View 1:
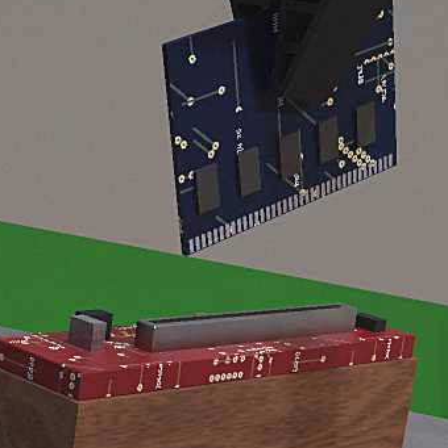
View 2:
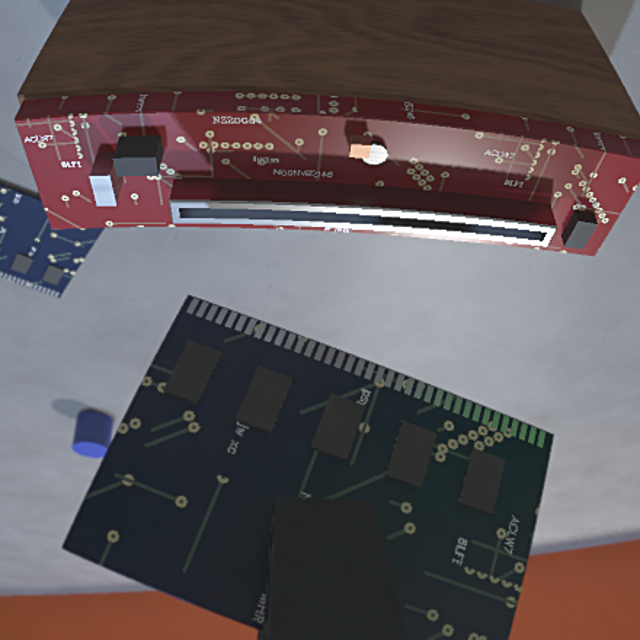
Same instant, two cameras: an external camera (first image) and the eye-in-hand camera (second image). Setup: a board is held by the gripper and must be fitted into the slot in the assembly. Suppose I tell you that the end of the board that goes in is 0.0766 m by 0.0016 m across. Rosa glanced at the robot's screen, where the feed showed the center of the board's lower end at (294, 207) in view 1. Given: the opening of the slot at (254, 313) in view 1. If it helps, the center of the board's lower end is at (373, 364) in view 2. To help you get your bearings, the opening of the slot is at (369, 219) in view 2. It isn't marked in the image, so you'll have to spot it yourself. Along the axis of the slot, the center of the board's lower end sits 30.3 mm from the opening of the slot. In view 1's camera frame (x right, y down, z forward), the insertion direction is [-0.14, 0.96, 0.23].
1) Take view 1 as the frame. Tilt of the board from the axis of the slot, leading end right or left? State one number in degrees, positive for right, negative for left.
11.2
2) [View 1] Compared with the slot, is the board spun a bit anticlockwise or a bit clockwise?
clockwise
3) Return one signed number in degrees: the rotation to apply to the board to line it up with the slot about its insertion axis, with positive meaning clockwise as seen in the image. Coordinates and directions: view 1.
-4.3
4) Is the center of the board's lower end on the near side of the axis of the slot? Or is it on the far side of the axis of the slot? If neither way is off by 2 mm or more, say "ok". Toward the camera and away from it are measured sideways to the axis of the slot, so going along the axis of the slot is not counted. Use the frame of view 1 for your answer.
Near side
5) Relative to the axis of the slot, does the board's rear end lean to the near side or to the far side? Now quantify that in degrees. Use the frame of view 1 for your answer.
15.4° to the near side
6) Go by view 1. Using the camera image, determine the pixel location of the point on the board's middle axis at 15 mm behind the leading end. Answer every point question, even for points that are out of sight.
(291, 153)
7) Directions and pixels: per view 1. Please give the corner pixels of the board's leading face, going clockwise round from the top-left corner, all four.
(187, 252), (388, 165), (392, 167), (191, 254)
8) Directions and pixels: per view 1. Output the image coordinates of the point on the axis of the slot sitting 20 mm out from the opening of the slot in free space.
(265, 240)
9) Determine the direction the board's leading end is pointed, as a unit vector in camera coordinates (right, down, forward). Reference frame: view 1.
[0.08, 0.88, 0.47]
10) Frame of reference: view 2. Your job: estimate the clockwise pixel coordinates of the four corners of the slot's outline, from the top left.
(180, 208), (546, 232), (541, 241), (181, 218)
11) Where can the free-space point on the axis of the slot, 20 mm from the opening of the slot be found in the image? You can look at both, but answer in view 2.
(373, 296)
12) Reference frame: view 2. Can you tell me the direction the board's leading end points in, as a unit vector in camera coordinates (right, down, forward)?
[0.32, -0.86, 0.40]
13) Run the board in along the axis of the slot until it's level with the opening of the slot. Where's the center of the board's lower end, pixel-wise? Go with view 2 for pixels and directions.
(367, 244)
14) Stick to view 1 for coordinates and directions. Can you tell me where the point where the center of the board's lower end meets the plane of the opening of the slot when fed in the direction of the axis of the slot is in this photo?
(277, 320)
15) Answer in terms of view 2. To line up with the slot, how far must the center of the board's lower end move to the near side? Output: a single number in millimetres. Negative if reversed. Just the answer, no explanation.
7.8
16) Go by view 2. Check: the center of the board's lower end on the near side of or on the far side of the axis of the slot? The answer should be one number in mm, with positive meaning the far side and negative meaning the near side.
7.8
